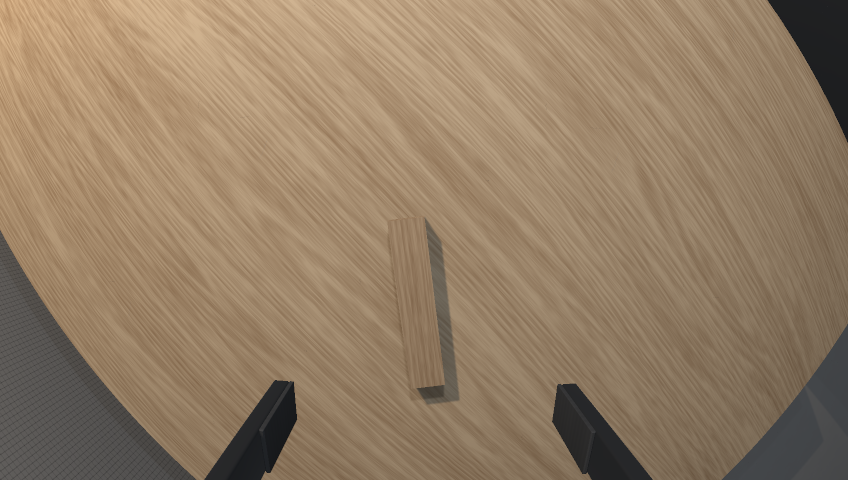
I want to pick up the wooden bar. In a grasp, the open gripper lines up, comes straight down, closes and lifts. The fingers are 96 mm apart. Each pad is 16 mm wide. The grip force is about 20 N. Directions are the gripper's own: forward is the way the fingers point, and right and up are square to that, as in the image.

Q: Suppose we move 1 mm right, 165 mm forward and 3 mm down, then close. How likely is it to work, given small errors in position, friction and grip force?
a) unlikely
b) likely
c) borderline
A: b

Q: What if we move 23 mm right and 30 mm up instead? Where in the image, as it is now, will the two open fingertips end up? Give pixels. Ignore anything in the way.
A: (353, 328) and (619, 326)

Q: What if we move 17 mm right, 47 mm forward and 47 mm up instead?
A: (355, 256) and (567, 259)
